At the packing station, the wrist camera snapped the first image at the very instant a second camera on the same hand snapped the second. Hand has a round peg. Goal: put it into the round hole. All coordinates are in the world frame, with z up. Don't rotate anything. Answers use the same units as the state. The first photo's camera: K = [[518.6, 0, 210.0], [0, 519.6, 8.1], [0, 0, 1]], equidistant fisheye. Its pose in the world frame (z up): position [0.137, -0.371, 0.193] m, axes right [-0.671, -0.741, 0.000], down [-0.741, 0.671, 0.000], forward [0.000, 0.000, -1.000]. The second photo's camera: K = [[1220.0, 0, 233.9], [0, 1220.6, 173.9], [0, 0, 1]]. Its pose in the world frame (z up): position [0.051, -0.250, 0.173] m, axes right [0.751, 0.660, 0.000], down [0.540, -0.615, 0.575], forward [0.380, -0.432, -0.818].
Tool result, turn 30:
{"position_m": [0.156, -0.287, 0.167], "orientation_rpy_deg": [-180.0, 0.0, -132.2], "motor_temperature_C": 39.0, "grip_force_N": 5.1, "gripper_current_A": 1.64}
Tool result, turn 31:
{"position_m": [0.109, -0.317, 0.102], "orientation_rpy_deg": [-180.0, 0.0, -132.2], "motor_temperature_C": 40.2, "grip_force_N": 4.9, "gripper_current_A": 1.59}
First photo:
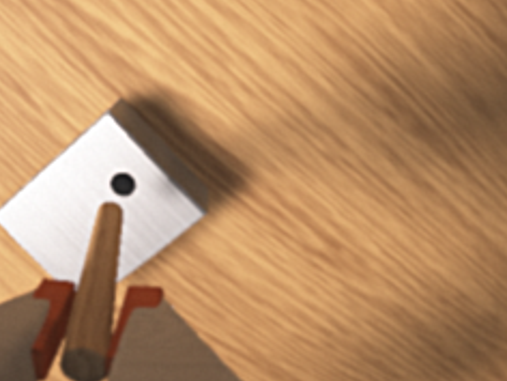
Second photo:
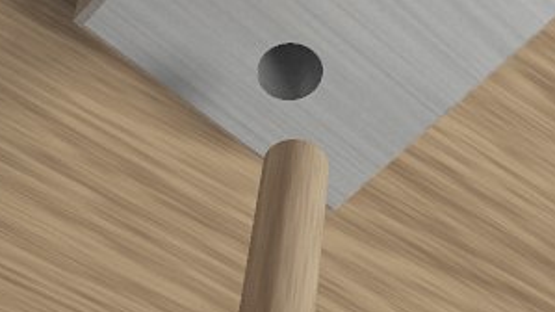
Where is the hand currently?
[0.109, -0.317, 0.102]
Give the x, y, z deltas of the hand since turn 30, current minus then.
[-0.047, -0.030, -0.065]
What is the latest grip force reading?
4.9 N
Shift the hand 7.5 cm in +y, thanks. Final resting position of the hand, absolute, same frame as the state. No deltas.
[0.109, -0.242, 0.102]
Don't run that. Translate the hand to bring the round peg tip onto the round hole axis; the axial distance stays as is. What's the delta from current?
[0.001, -0.001, 0.000]
